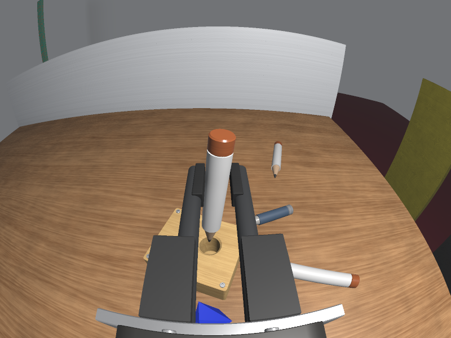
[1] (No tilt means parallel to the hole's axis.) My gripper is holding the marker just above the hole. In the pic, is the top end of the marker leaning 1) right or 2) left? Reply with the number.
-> 1
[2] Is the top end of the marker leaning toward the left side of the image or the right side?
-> Right side
